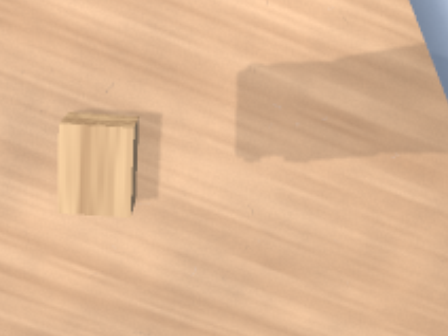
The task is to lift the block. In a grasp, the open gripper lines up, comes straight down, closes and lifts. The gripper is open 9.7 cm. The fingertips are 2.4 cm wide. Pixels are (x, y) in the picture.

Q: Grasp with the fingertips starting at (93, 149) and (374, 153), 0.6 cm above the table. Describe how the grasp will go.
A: A finger hits the block on the way in.
